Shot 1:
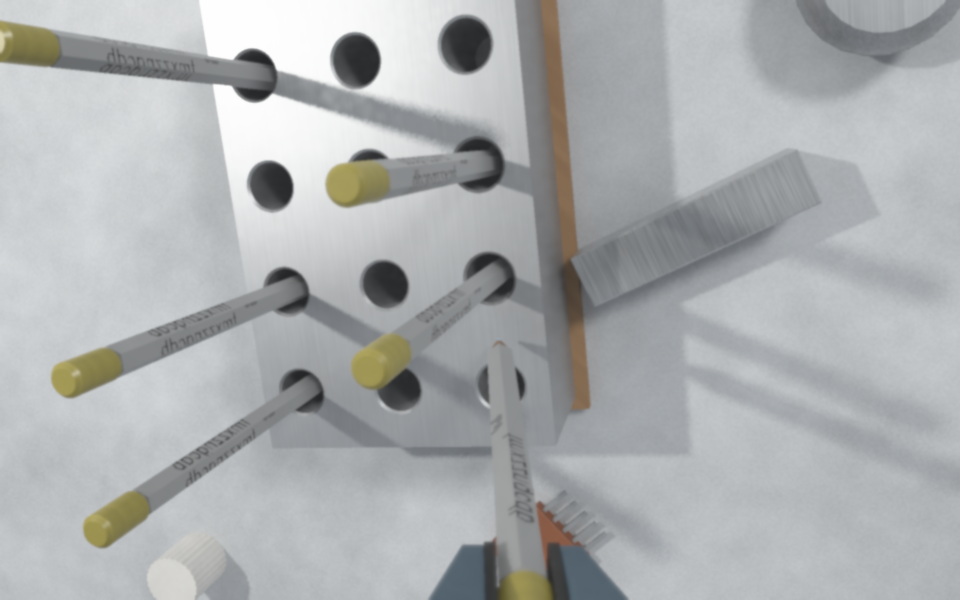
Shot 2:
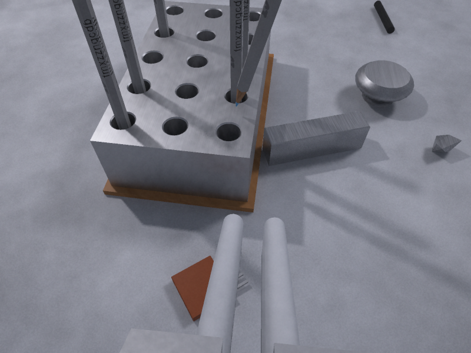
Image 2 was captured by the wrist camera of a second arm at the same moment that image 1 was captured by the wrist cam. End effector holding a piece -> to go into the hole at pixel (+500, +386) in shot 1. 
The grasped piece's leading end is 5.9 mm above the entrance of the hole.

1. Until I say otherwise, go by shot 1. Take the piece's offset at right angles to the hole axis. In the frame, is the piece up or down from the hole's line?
It's up from the line in the frame.

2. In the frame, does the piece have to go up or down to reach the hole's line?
It has to go down in the frame.

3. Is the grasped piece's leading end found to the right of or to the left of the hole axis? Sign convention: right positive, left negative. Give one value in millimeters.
0.6

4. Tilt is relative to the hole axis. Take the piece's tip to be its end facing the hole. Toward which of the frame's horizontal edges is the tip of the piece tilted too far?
Toward the top edge

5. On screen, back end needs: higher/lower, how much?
Higher, 2°

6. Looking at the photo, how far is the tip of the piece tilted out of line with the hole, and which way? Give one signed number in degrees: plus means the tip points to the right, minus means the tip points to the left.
-14°

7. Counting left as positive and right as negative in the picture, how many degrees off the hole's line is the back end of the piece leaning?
-14°
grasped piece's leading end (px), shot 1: (498, 339)
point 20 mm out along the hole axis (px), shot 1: (484, 409)
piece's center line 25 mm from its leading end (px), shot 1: (501, 368)
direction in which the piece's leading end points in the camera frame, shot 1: [-0.01, -0.24, 0.97]
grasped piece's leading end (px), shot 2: (236, 106)
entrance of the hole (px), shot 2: (228, 131)
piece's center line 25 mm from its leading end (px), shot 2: (247, 75)
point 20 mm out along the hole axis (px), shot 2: (228, 105)
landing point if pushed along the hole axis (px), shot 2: (236, 113)
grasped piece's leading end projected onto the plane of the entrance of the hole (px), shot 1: (503, 334)
